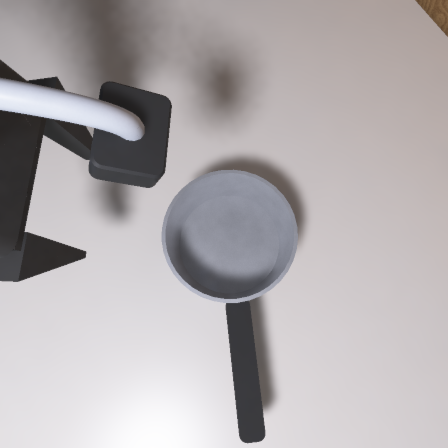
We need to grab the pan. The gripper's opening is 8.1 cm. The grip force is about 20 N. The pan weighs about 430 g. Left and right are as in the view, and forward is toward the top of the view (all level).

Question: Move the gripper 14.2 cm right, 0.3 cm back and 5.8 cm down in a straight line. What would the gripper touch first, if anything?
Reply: The pan
